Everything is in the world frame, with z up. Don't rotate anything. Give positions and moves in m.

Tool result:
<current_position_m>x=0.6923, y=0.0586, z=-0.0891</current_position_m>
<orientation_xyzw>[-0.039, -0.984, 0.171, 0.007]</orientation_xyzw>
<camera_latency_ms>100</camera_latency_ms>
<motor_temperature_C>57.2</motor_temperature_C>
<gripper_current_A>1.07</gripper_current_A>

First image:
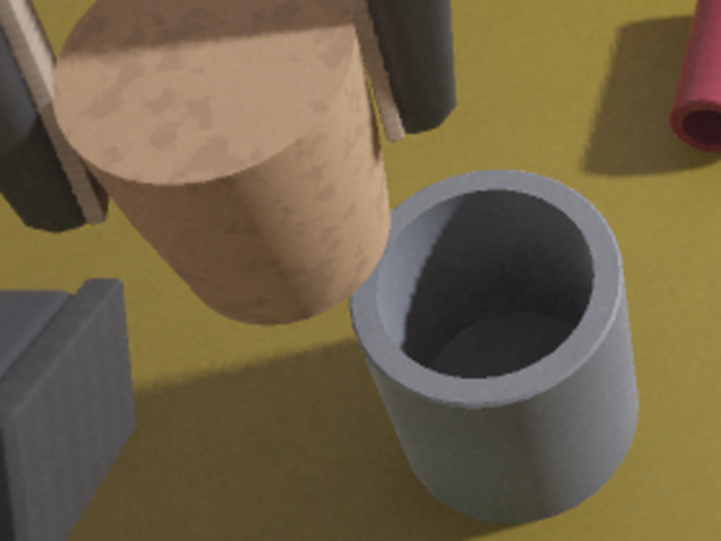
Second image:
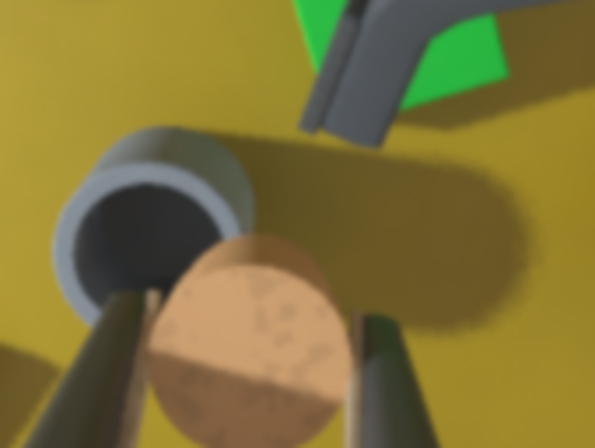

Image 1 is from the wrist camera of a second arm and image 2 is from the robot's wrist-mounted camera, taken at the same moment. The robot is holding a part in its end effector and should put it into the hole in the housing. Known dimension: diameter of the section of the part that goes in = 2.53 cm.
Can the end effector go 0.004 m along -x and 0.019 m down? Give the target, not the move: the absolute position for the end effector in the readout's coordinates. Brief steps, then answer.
Now at x=0.6923, y=0.0586, z=-0.0891
Move by x=-0.0040, y=0.0000, z=-0.0190
x: 0.6923 - 0.0040 = 0.6883
y: 0.0586 + 0.0000 = 0.0586
z: -0.0891 - 0.0190 = -0.1081
Final answer: x=0.6883, y=0.0586, z=-0.1081
